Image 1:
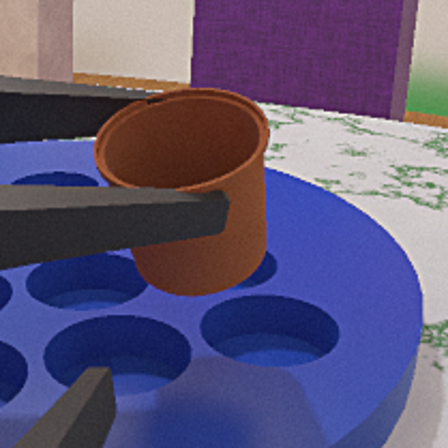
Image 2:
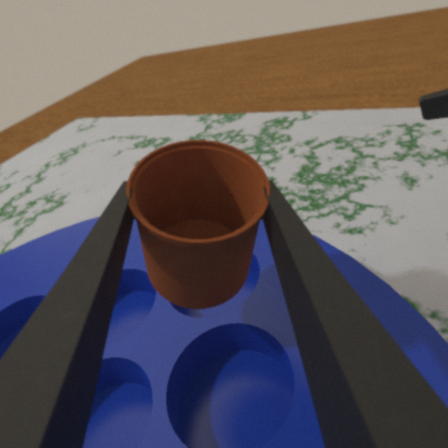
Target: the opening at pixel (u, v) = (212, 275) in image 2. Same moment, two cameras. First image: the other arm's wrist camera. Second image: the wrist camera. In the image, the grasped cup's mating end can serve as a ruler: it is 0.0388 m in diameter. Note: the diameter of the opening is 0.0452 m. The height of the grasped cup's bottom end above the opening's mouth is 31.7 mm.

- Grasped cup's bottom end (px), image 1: [200, 246]
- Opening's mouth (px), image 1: [269, 327]
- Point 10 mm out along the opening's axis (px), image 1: [271, 300]
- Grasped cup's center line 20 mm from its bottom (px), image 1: [190, 193]
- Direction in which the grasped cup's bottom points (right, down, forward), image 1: [0.01, 0.71, 0.70]
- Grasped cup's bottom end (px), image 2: [197, 259]
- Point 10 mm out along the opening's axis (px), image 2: [206, 259]
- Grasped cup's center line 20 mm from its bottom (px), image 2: [198, 224]
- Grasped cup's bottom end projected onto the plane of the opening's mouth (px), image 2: [220, 318]
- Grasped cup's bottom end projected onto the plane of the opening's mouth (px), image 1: [198, 340]
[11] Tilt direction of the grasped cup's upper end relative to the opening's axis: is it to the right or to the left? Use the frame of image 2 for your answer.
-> Right
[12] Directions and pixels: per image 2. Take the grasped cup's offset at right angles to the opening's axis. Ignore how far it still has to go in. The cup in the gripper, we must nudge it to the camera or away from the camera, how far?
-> Away from the camera, 24.0 mm.
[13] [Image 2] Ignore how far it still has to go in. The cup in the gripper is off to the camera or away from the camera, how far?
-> To the camera, 24.0 mm.
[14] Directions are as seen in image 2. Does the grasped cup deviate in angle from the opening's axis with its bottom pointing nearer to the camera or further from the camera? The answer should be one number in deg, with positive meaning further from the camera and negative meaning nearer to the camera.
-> 17
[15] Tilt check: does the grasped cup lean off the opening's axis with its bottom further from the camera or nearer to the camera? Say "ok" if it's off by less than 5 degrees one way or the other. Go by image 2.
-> Further
